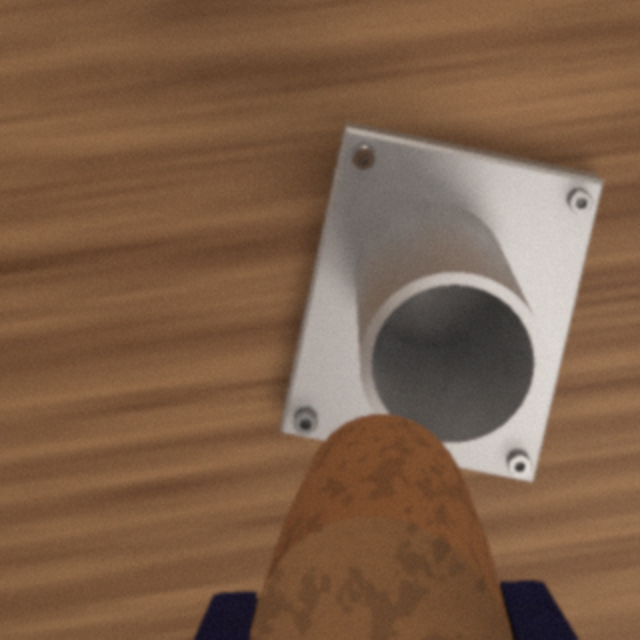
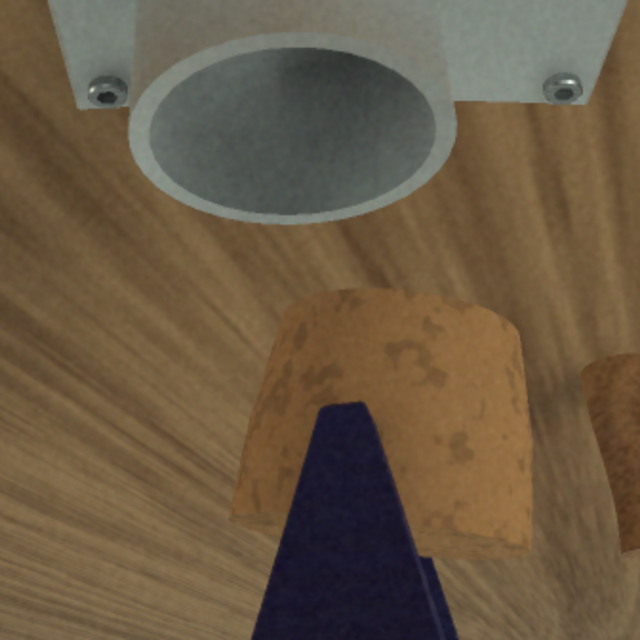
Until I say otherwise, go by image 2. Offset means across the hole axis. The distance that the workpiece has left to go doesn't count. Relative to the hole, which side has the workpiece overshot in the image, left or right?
Right
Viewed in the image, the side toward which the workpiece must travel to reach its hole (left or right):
Left
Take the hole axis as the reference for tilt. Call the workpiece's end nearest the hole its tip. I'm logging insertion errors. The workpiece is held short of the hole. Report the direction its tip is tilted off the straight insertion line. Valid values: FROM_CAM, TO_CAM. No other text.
TO_CAM
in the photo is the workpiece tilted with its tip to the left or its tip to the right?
right
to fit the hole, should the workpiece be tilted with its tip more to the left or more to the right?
left
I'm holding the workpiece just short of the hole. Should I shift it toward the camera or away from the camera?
I should shift it toward the camera.
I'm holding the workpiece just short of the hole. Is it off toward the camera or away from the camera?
It's off away from the camera.
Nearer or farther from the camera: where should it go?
nearer
